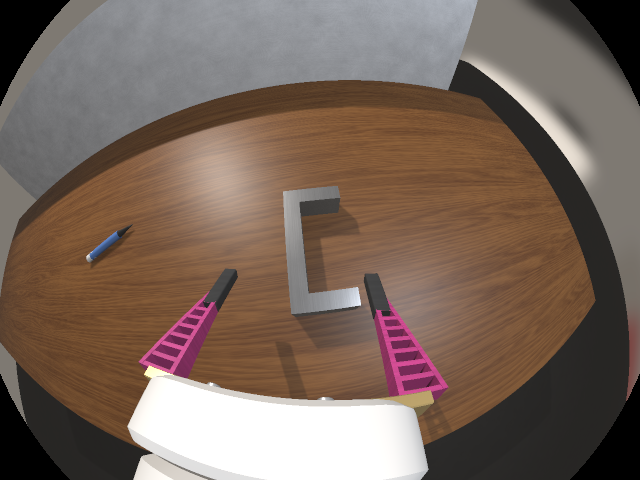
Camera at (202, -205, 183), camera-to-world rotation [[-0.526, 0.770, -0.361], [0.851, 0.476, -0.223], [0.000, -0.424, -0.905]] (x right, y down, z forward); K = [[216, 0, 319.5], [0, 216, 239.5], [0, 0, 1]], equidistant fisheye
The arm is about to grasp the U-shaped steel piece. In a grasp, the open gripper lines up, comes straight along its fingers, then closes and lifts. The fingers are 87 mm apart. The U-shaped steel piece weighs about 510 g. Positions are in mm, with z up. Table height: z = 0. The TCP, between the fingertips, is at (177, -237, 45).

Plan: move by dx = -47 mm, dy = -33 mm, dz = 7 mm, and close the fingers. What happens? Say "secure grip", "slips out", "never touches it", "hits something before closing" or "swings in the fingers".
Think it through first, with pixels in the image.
Open fingertips: (242, 199) and (354, 200)
Their height above the table: 52 mm
Way in: clear.
Between the pads: nothing. They close 32 mm to the side of it.
Answer: never touches it

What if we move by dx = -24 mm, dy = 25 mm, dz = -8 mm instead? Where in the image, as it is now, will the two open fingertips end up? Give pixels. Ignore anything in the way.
(286, 267) and (405, 268)

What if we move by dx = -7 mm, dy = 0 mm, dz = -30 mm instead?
(254, 277) and (360, 280)

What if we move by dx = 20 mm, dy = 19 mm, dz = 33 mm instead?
(219, 305) and (389, 311)

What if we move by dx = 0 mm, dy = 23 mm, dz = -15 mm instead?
(268, 296) and (387, 297)

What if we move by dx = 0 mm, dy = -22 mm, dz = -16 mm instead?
(225, 264) and (334, 268)

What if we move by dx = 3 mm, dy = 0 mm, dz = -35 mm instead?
(249, 288) and (353, 291)
